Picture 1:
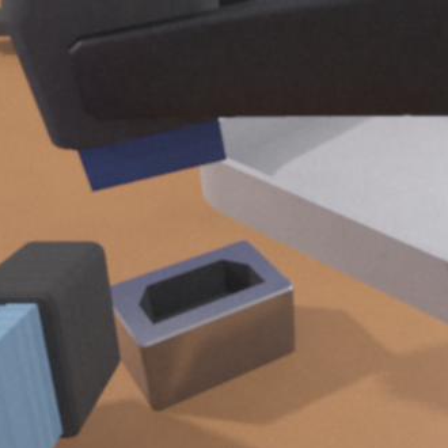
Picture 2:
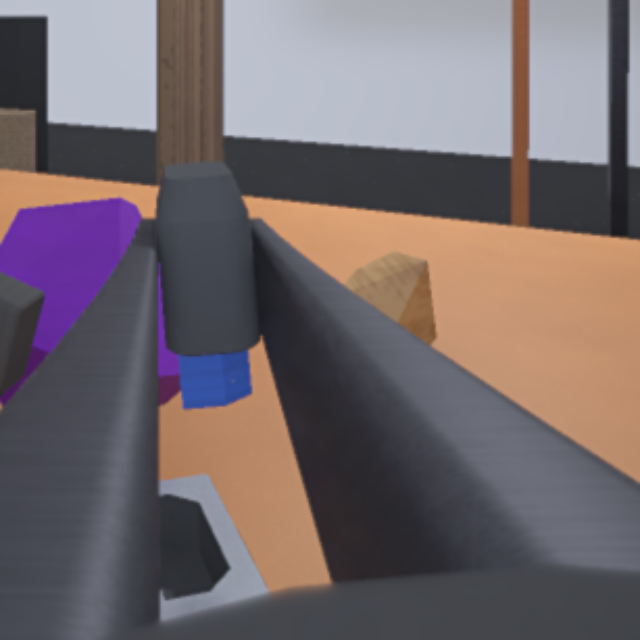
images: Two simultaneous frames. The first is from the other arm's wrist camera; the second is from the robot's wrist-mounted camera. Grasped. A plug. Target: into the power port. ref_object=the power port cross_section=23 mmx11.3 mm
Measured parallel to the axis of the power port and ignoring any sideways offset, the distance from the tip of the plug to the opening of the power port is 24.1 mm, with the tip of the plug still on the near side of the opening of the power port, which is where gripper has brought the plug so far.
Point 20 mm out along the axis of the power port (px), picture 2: [180, 414]
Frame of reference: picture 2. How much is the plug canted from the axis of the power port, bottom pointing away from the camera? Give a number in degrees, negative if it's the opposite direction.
-5
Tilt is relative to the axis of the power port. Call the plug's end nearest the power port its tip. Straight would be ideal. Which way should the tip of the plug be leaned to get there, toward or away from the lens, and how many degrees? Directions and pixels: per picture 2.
Away from the lens, 5°
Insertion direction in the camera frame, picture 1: [-0.01, 0.76, 0.65]
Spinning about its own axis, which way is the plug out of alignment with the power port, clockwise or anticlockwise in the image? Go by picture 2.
It's out clockwise.
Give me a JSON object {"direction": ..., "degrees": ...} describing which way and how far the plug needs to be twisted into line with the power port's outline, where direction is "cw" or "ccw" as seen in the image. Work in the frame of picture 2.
{"direction": "ccw", "degrees": 14}
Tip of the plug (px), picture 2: [213, 378]
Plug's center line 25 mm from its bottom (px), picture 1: [114, 10]
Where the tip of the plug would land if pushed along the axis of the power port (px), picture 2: [213, 524]
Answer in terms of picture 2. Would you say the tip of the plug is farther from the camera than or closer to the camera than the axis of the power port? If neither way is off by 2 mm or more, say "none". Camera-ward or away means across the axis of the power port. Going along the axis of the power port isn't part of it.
Farther
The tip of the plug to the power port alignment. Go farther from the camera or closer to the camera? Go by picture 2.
Closer
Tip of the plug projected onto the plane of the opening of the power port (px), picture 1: [174, 274]
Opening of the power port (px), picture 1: [198, 286]
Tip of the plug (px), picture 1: [155, 159]
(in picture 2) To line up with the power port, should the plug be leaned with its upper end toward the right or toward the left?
Its upper end should be leaned toward the right.
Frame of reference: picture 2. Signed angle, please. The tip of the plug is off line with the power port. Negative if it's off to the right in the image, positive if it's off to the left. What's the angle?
-5°
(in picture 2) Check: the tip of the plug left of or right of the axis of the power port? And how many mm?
Right, 5.3 mm
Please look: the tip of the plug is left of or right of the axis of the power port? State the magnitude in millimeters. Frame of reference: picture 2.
Right, 5.3 mm
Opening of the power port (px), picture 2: [180, 539]
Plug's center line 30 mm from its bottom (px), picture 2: [197, 192]
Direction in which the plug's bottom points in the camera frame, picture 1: [0.05, 0.68, 0.73]
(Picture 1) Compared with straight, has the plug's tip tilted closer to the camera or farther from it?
Farther from the camera.
